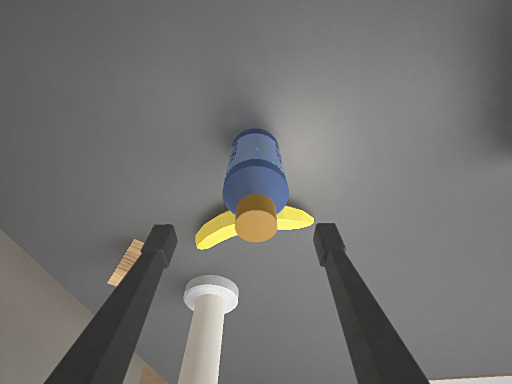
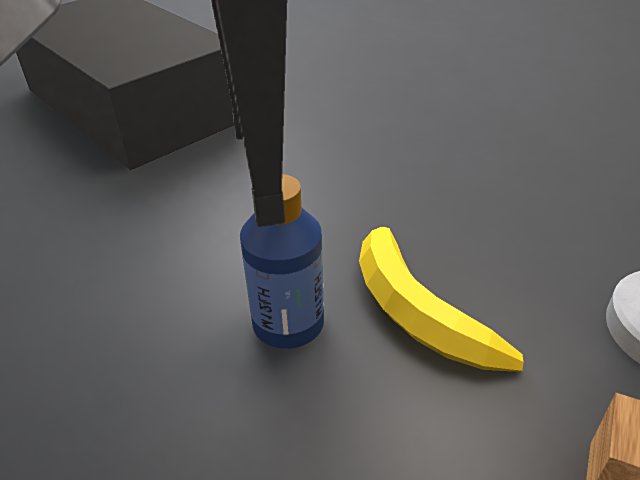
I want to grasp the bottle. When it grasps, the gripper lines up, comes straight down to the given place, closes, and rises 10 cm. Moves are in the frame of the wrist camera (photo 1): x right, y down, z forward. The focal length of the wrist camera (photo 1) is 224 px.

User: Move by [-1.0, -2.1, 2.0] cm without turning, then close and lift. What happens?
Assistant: A finger catches its edge, and pushes it aside.

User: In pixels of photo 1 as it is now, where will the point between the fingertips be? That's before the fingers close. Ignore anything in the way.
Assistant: [230, 195]
